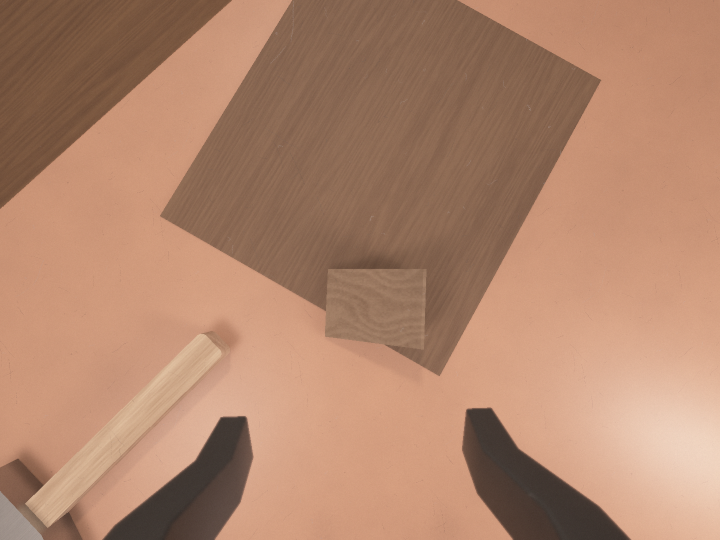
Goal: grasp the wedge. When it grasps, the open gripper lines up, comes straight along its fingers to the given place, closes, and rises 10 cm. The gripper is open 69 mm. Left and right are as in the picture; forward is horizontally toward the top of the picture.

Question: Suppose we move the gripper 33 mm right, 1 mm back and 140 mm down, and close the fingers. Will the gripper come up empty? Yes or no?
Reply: Yes
